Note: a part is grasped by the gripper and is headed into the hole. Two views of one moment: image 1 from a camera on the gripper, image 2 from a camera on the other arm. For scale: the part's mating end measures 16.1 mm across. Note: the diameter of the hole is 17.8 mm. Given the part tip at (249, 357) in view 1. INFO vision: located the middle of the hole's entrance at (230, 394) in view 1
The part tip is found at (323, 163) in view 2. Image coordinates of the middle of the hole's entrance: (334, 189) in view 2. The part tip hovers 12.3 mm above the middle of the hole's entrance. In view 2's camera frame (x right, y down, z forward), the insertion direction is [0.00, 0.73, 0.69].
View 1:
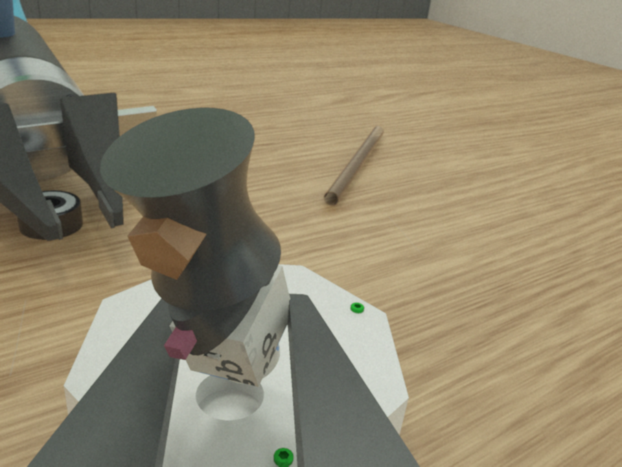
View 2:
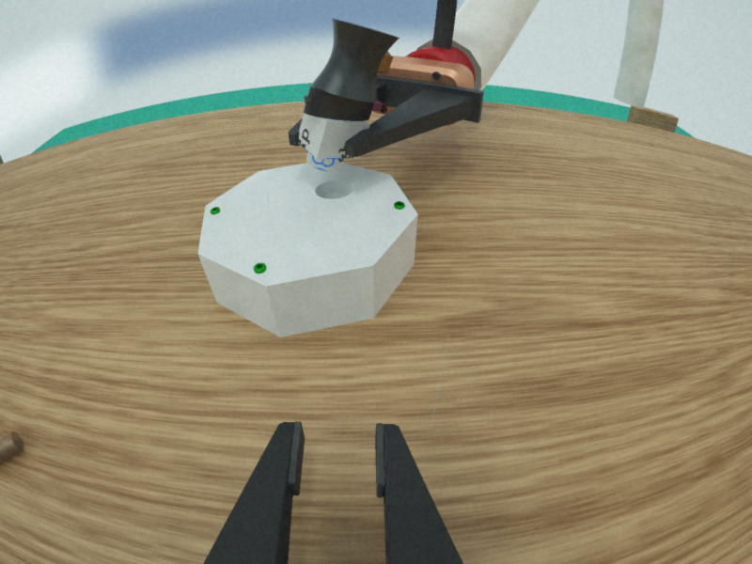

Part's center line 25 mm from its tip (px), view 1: (226, 291)
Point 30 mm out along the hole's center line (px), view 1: (233, 300)
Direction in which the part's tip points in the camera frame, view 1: [0.13, 0.74, 0.66]
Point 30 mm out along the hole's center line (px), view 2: (330, 128)
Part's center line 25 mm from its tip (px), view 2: (338, 112)
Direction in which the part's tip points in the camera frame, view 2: [-0.31, 0.74, 0.60]
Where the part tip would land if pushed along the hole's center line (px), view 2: (325, 187)
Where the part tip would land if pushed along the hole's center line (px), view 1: (247, 393)
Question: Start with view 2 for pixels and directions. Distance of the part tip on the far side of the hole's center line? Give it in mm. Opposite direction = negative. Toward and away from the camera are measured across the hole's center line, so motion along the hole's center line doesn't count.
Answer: +2.3
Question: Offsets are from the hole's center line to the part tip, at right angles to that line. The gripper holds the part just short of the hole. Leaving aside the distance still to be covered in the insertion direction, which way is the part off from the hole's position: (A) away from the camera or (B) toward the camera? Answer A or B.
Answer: A
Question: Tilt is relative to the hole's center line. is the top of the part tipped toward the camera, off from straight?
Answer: no
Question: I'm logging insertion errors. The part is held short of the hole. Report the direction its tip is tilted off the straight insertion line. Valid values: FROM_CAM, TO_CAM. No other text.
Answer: TO_CAM
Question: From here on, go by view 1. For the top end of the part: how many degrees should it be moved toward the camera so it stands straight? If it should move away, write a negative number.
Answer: -12°
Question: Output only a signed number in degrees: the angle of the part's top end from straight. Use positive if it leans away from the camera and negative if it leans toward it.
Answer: -12
